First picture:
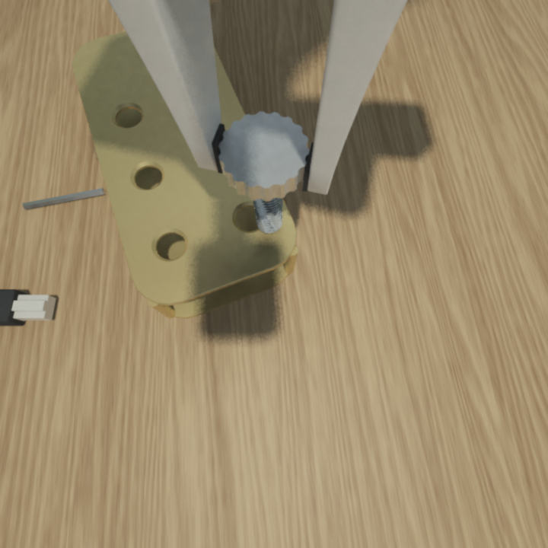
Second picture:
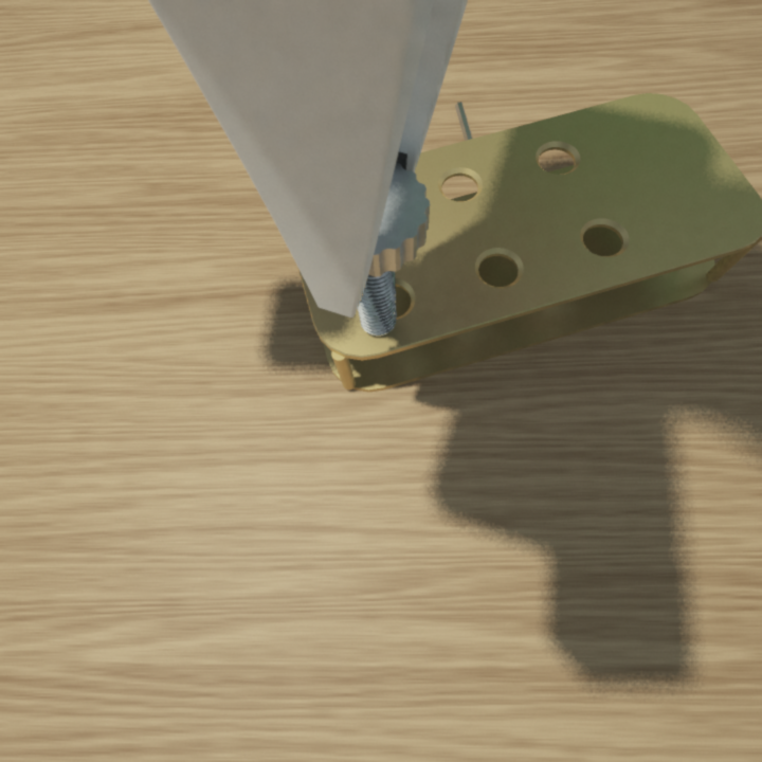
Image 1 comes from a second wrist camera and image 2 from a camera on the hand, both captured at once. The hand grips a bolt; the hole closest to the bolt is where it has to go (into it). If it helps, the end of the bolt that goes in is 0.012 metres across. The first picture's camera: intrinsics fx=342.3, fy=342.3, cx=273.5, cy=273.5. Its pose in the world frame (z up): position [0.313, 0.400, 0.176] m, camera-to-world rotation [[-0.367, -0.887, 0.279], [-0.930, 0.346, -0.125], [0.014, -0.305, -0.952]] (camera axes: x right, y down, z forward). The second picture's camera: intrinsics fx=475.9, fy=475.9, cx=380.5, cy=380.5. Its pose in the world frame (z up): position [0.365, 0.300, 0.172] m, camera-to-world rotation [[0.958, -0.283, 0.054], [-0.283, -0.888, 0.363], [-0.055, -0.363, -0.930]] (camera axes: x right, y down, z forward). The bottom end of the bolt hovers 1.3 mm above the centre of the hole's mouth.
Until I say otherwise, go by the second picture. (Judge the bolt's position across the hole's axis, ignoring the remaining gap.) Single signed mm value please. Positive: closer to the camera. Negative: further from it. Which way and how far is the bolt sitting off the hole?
8.6
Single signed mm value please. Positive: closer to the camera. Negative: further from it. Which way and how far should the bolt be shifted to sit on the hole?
-8.6
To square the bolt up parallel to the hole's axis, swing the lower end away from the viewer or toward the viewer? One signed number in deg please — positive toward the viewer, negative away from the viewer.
-2
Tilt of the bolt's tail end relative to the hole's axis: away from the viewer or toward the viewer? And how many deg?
away, 2°
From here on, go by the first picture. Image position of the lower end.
[269, 222]
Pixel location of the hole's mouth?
[249, 216]
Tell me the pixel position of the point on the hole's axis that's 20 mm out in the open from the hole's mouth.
[246, 194]
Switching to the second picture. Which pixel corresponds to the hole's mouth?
[391, 298]
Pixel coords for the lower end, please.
[378, 320]
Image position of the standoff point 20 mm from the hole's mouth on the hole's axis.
[388, 263]
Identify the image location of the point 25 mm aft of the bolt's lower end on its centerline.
[373, 274]
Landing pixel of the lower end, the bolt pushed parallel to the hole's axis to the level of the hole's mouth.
[378, 322]
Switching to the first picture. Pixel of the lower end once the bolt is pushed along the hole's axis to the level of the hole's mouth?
[269, 223]
